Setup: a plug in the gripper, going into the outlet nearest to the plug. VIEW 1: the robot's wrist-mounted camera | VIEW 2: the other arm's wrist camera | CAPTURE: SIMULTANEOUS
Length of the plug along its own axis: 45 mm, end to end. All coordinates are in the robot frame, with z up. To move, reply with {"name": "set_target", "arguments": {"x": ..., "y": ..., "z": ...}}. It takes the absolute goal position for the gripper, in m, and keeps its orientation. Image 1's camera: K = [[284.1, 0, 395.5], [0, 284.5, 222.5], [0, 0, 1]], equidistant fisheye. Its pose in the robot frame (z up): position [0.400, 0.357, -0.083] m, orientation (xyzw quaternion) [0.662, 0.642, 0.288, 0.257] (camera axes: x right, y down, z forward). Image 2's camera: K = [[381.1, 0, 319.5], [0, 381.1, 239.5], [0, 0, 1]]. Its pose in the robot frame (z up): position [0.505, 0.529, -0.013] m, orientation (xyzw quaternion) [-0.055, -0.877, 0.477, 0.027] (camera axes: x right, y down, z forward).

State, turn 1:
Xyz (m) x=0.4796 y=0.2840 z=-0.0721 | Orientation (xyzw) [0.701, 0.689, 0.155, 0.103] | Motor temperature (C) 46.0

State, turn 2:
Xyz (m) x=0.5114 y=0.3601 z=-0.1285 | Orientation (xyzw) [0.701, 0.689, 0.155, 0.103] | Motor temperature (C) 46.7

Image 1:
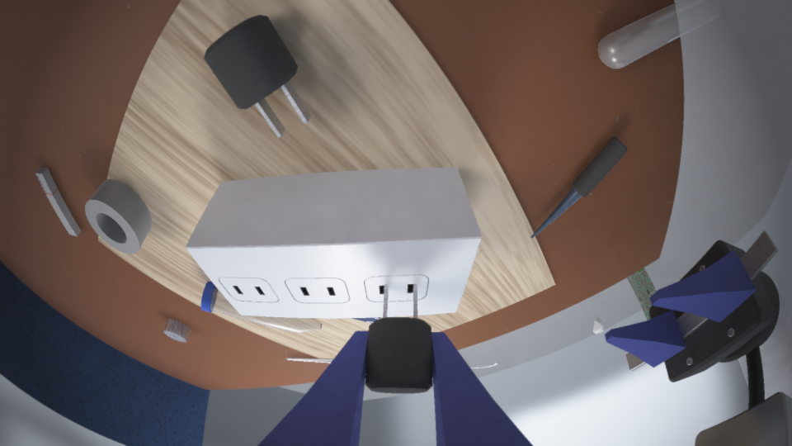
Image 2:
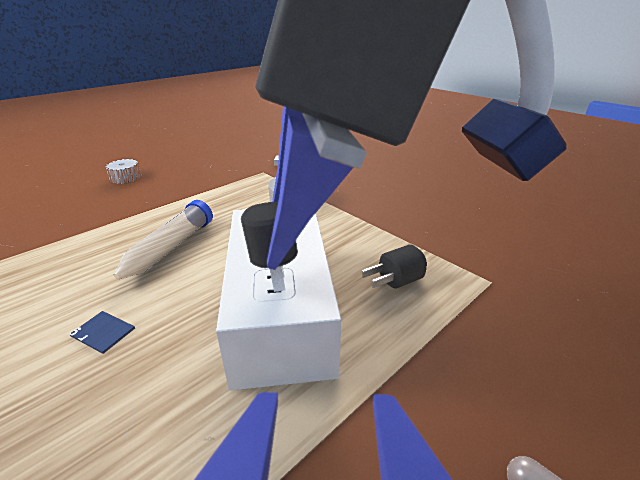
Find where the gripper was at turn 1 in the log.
x=0.4796 y=0.2840 z=-0.0721

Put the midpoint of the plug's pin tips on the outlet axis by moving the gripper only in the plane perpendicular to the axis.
{"name": "set_target", "arguments": {"x": 0.5145, "y": 0.3583, "z": -0.1285}}

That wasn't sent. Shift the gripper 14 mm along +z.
{"name": "set_target", "arguments": {"x": 0.5114, "y": 0.3601, "z": -0.1145}}
